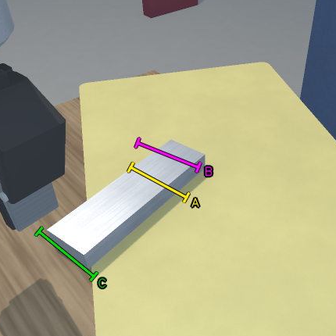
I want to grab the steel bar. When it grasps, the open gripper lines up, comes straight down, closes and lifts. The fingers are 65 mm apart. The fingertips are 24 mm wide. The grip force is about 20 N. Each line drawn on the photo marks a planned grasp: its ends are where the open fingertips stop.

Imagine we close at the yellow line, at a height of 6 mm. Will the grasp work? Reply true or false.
true
